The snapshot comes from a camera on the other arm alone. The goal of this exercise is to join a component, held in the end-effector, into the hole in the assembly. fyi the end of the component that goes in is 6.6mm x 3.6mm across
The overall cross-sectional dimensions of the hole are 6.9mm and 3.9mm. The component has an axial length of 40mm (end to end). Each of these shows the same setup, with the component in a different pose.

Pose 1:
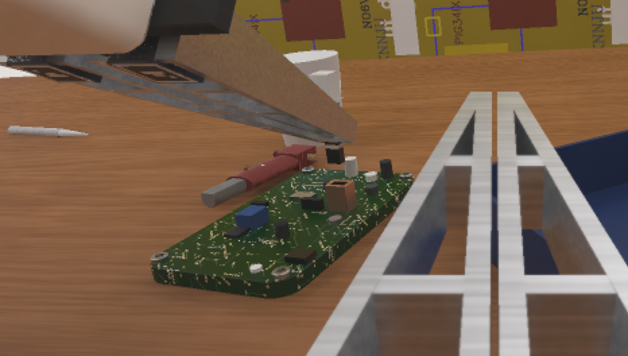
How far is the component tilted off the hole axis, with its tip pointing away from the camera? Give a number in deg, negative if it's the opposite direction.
0
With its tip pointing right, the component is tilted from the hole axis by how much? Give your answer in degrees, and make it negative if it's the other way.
0
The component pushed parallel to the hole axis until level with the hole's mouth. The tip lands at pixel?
[339, 183]

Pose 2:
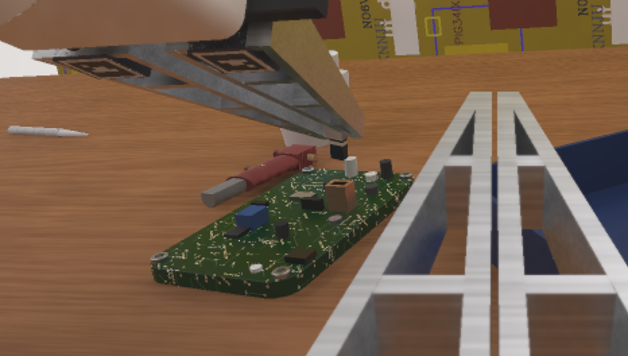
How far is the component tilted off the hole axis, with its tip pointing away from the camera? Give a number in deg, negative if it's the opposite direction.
9
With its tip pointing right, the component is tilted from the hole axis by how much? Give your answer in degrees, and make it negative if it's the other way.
-4
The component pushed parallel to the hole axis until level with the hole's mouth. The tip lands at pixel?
[342, 180]

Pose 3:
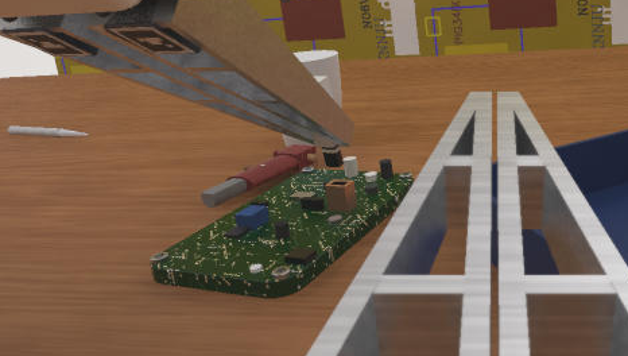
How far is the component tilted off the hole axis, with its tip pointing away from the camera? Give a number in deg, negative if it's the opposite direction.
8
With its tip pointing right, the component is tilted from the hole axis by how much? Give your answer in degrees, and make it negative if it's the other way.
5
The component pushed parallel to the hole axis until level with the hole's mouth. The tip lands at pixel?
[337, 184]

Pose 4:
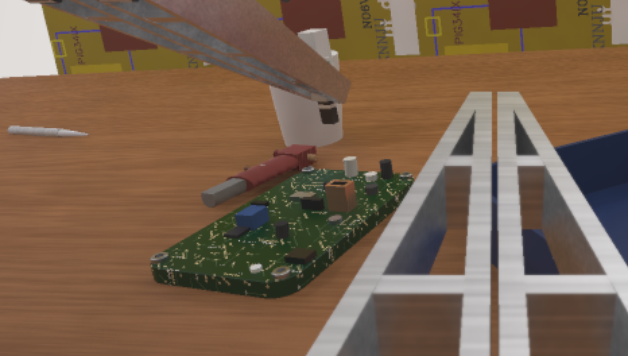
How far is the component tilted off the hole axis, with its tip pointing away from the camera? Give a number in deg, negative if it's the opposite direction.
1
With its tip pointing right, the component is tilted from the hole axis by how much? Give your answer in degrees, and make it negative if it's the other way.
3
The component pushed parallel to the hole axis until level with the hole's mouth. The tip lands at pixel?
[339, 183]

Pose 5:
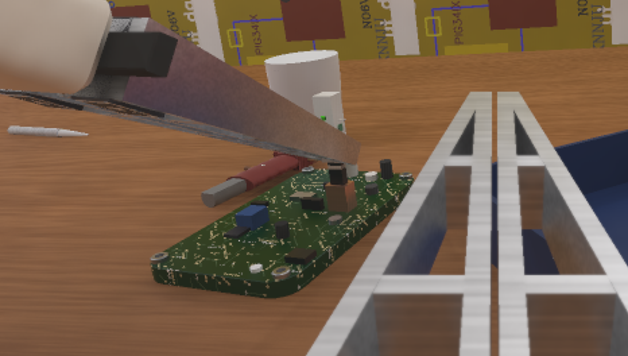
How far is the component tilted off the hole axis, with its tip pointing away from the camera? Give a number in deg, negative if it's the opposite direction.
0
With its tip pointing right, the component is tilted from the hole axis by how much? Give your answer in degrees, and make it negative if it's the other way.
0
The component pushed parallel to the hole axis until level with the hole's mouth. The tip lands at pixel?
[339, 183]

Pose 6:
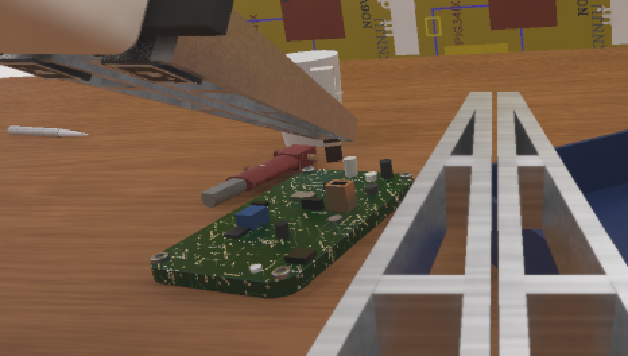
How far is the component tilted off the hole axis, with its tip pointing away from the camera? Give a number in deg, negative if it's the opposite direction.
0
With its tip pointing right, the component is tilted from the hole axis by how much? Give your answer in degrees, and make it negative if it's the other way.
0
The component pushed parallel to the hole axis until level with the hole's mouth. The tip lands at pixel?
[338, 187]

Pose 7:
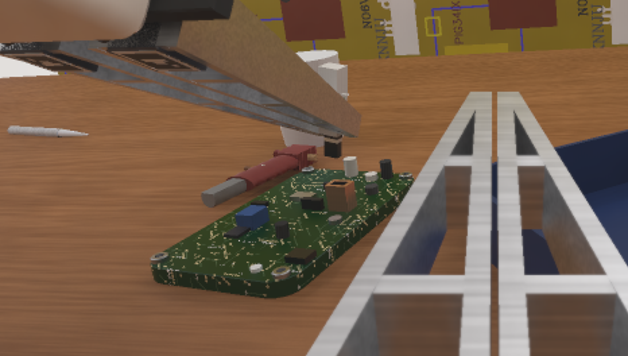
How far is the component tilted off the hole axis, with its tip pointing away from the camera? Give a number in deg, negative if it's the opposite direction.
6
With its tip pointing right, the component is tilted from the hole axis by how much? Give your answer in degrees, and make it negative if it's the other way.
-8
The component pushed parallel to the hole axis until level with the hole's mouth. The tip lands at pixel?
[337, 184]

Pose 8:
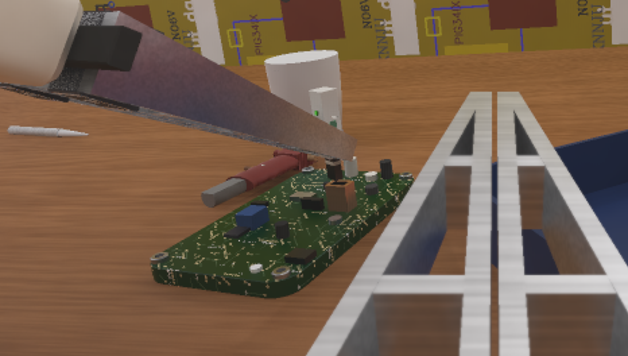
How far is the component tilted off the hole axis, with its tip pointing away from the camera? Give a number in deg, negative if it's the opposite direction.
0
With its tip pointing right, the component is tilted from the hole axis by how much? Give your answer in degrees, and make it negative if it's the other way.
0
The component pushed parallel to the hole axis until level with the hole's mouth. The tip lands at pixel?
[336, 183]
